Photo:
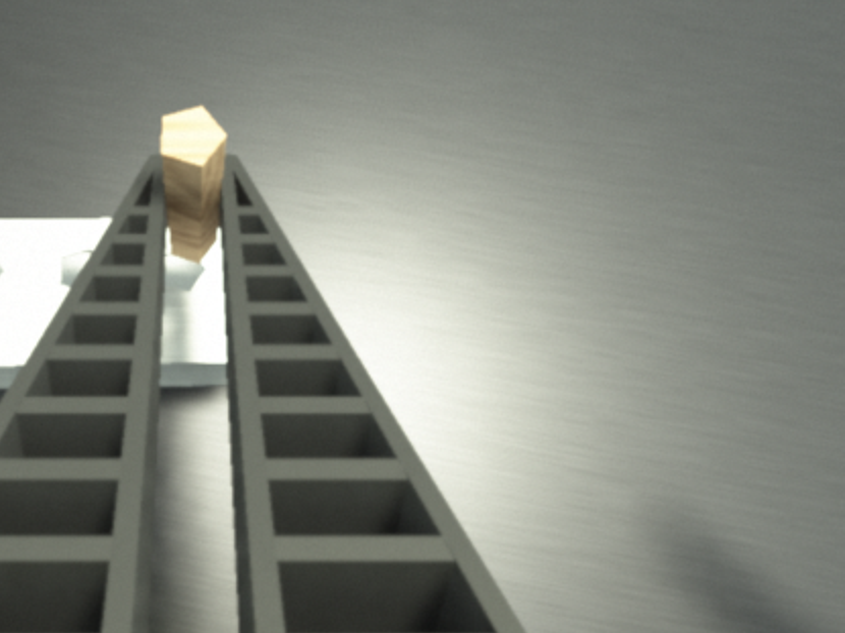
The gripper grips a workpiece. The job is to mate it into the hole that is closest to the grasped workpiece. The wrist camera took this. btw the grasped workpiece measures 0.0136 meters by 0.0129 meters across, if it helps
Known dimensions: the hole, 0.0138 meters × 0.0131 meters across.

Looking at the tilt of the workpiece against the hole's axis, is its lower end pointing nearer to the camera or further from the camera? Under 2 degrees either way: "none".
further
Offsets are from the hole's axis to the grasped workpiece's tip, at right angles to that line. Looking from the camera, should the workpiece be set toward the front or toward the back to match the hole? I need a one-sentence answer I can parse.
It should be set toward the front.
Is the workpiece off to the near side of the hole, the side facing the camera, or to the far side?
far
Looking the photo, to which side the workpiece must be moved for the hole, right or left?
Left
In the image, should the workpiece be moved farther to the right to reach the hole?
No
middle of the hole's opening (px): (181, 269)
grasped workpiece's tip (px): (191, 240)
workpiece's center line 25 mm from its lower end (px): (191, 204)
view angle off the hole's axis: 22 degrees
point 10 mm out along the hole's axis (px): (182, 255)
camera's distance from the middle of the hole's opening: 21.0 cm
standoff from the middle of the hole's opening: 13.6 mm
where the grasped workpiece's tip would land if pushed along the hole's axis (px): (190, 260)
